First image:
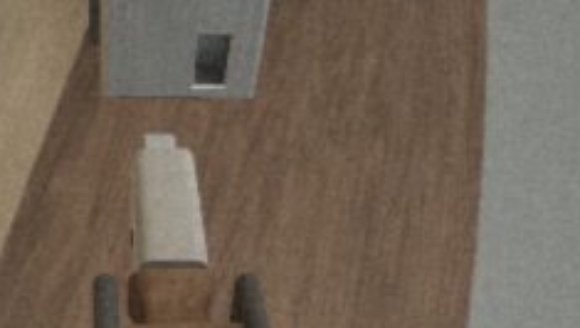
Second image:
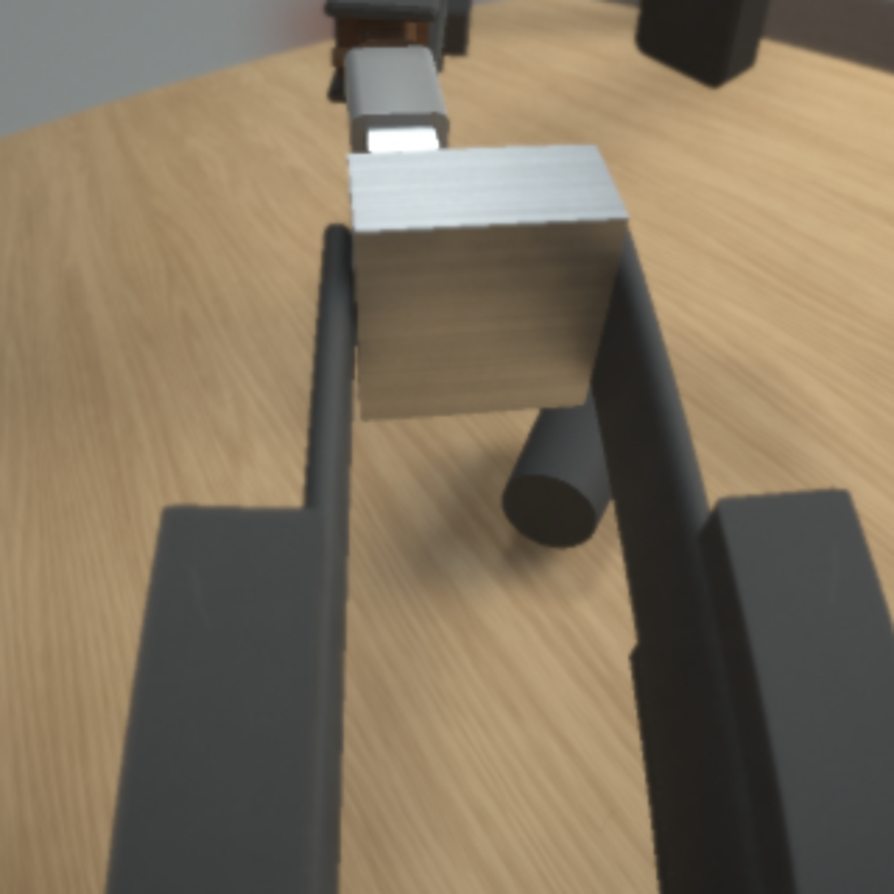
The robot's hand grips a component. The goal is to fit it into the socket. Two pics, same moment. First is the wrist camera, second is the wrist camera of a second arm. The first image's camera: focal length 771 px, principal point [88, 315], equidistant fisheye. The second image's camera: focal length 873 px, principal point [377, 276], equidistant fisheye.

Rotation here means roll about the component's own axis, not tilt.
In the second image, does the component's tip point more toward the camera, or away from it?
toward
